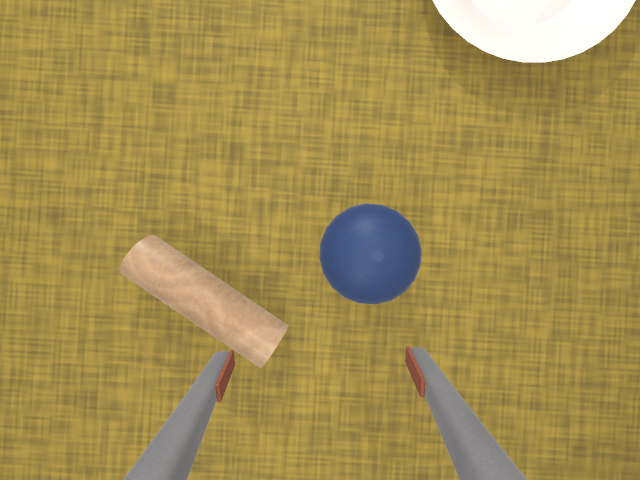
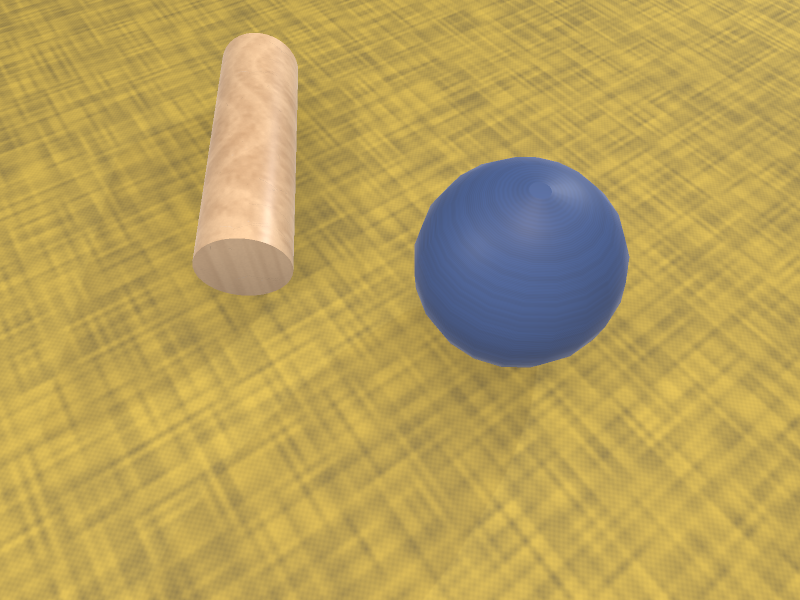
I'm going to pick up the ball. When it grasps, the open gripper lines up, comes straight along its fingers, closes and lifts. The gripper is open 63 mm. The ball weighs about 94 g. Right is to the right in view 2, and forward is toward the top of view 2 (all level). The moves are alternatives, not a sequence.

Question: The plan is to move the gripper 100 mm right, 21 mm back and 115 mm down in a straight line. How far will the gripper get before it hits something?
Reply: About 96 mm

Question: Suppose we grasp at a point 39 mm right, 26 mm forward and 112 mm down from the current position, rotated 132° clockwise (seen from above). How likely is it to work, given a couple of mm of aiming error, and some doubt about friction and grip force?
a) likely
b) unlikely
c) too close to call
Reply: b

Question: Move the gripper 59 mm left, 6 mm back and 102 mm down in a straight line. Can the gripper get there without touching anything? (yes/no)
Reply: yes
